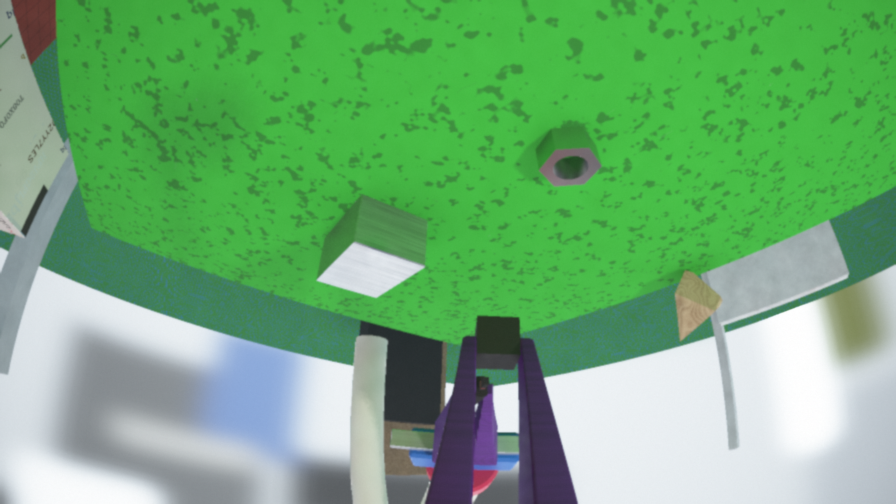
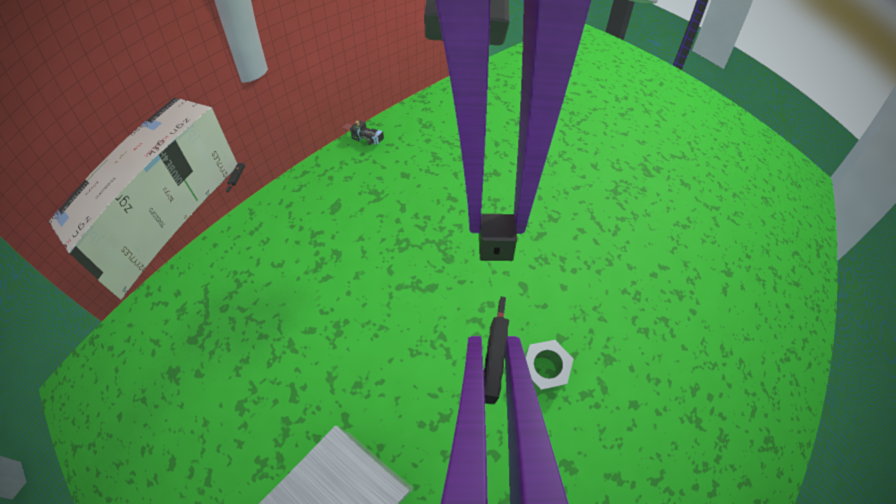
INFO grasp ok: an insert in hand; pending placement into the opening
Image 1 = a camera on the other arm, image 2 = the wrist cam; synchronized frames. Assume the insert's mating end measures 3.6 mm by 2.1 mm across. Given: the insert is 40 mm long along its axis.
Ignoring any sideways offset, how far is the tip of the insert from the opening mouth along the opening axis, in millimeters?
26.8 mm

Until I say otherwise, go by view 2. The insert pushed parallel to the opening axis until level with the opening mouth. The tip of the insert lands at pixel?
(498, 247)

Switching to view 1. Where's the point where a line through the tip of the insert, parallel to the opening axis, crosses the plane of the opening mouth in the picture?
(493, 358)

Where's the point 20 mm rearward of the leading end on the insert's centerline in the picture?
(477, 390)

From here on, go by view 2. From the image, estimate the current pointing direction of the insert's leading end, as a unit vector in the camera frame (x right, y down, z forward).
[0.19, -0.76, 0.62]

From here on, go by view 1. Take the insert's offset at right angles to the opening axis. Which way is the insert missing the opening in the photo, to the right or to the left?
It's missing it to the right.

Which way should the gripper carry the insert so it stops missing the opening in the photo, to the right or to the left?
It should carry it to the left.

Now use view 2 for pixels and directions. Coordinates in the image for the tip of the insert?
(502, 298)

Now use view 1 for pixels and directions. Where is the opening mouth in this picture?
(492, 352)

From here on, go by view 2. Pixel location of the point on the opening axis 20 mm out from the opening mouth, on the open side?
(499, 288)

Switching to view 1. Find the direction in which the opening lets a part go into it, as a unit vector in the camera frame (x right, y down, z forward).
[-0.02, -0.60, -0.80]

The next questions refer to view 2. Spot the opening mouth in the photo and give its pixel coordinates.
(496, 251)

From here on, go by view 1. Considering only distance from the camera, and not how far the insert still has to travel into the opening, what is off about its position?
It is too close to the camera

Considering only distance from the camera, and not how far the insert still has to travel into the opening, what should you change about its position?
Move it farther from the camera

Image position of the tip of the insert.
(486, 380)

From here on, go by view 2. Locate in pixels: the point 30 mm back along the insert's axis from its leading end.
(492, 372)

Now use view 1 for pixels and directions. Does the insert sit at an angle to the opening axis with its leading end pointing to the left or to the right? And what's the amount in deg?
right, 9.4 degrees

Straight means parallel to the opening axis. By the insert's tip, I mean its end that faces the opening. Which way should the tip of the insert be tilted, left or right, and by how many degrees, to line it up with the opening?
Left, 9.4 degrees

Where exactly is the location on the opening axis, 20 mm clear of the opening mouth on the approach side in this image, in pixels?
(487, 370)
